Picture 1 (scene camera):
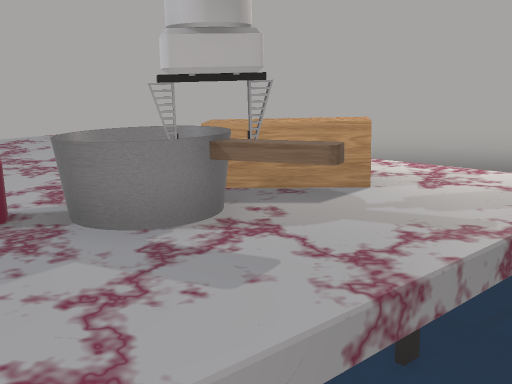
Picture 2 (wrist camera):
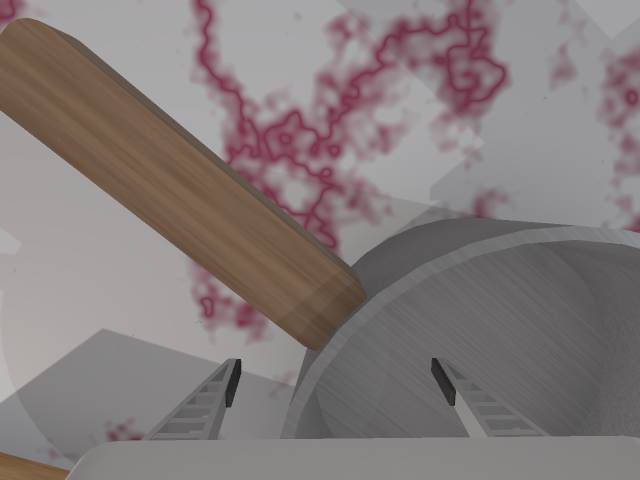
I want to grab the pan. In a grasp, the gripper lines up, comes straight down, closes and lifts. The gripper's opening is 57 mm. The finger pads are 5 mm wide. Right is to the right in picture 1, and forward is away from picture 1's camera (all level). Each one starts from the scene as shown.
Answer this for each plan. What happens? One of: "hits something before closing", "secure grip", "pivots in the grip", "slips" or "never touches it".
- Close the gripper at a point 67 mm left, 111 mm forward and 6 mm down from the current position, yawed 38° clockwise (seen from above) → never touches it
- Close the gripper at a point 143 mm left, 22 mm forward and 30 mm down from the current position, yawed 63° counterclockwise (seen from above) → never touches it
